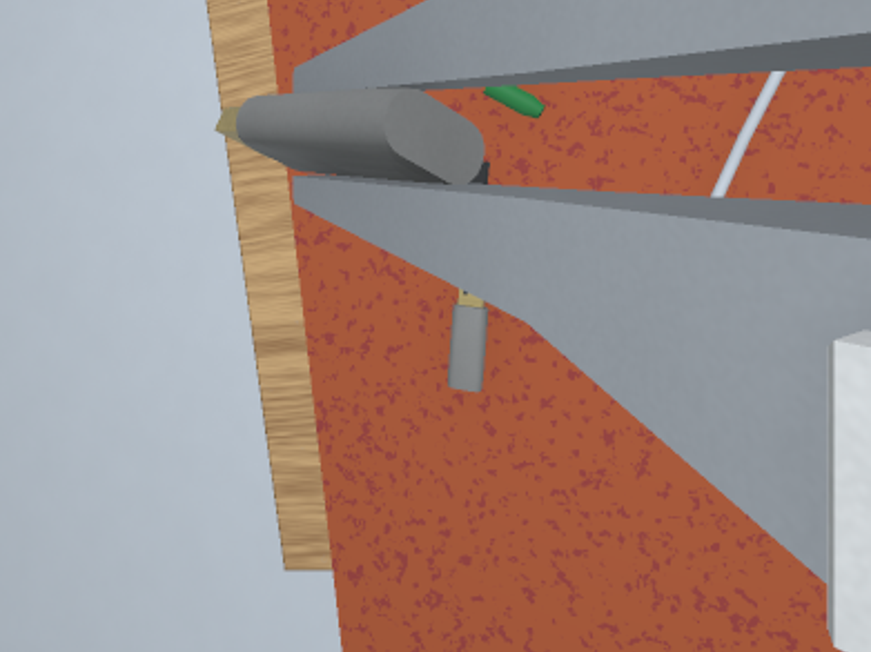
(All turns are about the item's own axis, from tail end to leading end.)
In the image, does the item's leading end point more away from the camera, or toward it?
away
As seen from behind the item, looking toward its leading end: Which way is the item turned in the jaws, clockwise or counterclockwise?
clockwise
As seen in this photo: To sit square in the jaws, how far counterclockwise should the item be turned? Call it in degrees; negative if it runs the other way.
25
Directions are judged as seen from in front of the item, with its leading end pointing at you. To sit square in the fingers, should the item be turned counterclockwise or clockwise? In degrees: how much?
clockwise, 25°
